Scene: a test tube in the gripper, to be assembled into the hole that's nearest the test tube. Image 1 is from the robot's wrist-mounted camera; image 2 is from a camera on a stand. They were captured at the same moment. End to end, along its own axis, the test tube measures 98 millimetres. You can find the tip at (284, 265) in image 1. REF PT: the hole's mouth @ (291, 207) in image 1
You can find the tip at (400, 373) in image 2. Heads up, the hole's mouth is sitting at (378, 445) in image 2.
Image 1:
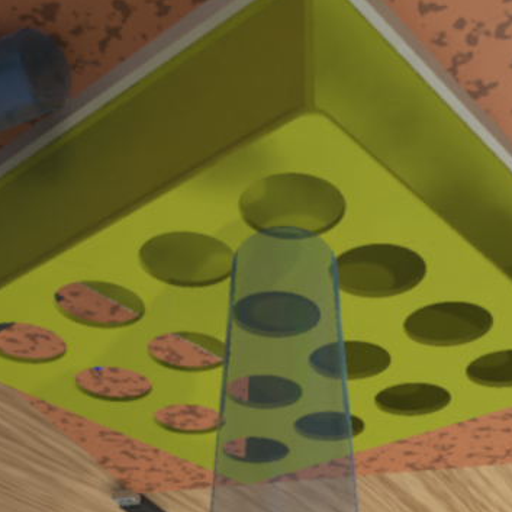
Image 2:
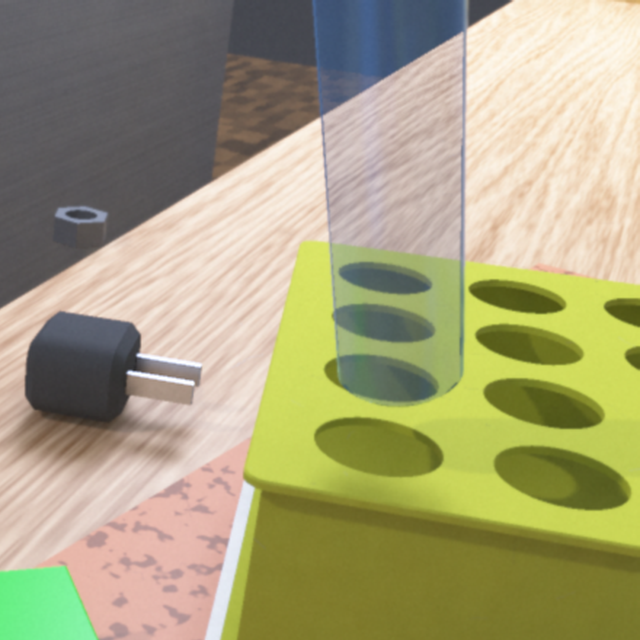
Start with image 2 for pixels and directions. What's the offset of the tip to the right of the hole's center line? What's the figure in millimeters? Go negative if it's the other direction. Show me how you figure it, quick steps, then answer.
Tip at (400, 373), hole at (378, 445)
Gap along the axis ≈ 14.6 mm
Pushed straight in, it lands at (384, 449)
Its miss has a component of 6.4 px to the right
Scale that way ≈ 5.87 px/mm
Offset = 6.4 / 5.87 = 1.1 mm
So: 1.1
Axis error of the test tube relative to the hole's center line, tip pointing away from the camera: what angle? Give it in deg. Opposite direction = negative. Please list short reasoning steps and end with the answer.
If it were straight, the test tube would be seen about 67° from end-on
It's seen about 54° from end-on
Its back end leans 67 - 54 = 13° nearer to the camera, so its tip points further from the camera
So: 13
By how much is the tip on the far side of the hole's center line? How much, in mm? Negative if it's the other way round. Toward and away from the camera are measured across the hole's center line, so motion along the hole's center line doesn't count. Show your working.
Image 2: tip at (400, 373), hole at (378, 445)
Image 1: tip at (284, 265), hole at (291, 207)
Let g be the gap along the axis, d the offset away from image 2's camera, and s the offset to the right in image 2
s ≈ 1.1 mm
In image 2 it looks 12.7 mm out along the axis: 0.9 g + 0.44 d = 12.7
In image 1 it looks -1.4 mm across the axis (right is positive): 0.58 d - 0.81 s = -1.4
Solving: g = 14.5 mm, d = -0.9 mm
So: -0.9
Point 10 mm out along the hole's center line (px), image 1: (291, 247)
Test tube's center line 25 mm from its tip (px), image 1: (284, 357)
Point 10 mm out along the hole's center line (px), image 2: (388, 394)
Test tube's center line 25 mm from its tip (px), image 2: (396, 245)
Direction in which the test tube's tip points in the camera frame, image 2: [0.19, 0.78, 0.59]
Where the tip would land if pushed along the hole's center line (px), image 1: (285, 207)
